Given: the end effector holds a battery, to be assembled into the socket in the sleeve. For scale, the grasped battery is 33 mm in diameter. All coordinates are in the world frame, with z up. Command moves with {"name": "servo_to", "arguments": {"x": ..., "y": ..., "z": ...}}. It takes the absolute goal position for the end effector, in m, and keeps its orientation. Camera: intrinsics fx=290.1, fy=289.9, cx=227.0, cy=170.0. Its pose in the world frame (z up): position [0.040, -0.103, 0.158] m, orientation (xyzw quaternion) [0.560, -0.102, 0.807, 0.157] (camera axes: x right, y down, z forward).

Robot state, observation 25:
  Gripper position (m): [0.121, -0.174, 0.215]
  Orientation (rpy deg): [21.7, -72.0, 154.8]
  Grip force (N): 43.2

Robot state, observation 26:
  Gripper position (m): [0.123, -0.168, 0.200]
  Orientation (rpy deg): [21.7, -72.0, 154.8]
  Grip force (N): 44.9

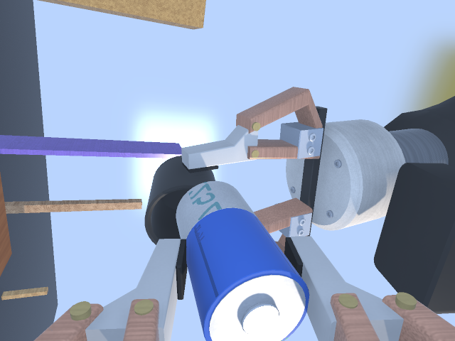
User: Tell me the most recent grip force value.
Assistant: 44.9 N
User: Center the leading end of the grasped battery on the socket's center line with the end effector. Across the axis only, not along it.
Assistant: {"name": "servo_to", "arguments": {"x": 0.125, "y": -0.176, "z": 0.189}}
